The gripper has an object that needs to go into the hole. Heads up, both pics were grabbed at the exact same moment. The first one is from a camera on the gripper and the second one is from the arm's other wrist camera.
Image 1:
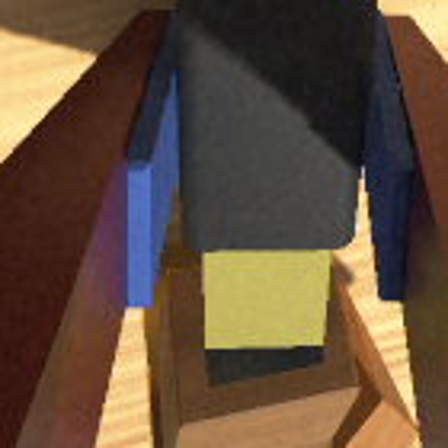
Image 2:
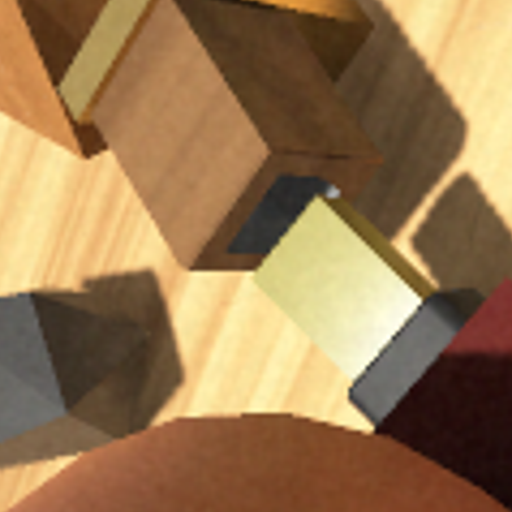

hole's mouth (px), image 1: (261, 328)
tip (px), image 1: (265, 307)
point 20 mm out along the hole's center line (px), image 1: (285, 255)
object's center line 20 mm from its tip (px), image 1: (270, 186)
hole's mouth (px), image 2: (286, 216)
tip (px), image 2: (304, 236)
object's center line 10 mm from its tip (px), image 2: (364, 295)
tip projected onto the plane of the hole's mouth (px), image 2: (293, 218)
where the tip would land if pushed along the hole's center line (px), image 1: (262, 316)

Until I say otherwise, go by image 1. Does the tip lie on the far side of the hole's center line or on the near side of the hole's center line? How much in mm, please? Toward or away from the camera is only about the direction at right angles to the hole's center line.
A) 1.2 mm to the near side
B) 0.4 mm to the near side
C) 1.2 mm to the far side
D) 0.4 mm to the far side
C

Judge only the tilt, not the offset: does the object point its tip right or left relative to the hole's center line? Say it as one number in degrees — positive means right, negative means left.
10

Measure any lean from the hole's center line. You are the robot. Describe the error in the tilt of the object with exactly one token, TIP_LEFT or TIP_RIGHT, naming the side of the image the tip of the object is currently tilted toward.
TIP_RIGHT

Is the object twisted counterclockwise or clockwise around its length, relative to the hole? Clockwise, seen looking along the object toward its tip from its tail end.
clockwise

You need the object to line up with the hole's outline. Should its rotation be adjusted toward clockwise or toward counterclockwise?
It should be adjusted toward counterclockwise.

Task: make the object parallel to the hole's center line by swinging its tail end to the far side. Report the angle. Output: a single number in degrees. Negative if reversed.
-12
